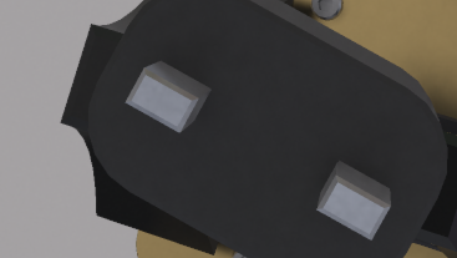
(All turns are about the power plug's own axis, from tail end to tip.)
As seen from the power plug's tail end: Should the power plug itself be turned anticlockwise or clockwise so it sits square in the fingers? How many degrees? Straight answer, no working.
Clockwise, 13°
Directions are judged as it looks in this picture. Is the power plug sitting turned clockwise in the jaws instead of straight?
Yes
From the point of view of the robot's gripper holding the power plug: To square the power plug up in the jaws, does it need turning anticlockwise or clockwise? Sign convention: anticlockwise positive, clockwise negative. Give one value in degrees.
-13
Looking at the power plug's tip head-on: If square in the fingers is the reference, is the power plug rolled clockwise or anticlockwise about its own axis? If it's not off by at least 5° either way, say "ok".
Clockwise
